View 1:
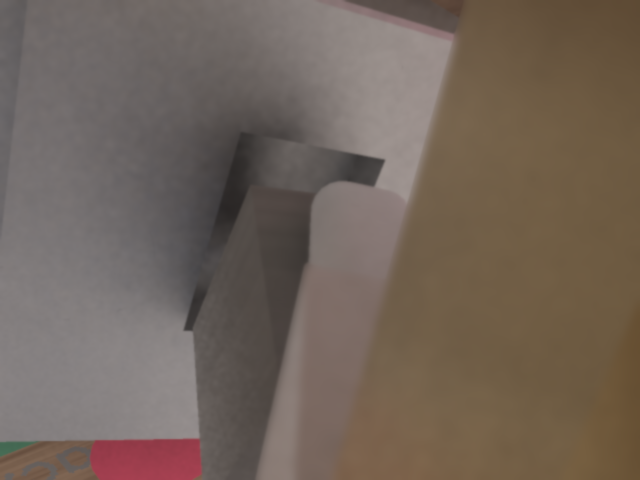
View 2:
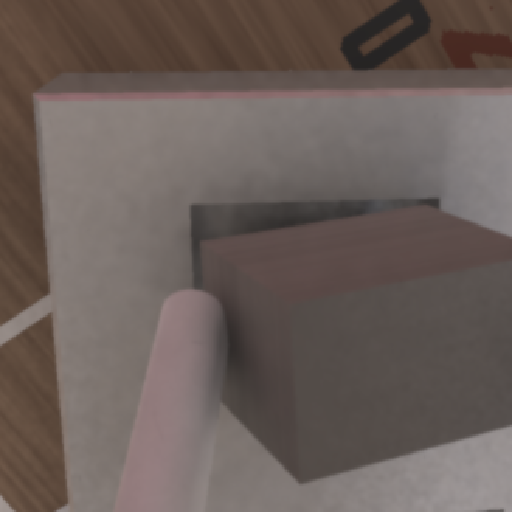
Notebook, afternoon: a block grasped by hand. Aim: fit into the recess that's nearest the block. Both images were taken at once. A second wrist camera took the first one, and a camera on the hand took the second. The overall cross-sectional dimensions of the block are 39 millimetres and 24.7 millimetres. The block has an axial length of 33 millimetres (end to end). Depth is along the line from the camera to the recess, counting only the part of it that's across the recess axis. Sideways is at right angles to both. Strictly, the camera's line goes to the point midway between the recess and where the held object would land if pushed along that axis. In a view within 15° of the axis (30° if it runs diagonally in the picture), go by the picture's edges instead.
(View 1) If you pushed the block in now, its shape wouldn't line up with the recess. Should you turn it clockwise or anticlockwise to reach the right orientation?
Turn it clockwise.
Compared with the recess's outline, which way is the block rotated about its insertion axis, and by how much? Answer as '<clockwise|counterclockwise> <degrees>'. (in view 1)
counterclockwise 3
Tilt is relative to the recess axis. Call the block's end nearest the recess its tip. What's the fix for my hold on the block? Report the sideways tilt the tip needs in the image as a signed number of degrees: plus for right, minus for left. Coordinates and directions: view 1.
-11°
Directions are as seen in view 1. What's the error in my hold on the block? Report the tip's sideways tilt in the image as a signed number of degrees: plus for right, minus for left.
11°
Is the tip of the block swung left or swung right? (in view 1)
It's swung right.
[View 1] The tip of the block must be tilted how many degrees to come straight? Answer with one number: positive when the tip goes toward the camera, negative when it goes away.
-14°
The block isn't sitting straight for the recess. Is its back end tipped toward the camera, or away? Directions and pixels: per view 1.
Away
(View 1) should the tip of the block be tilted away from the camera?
yes
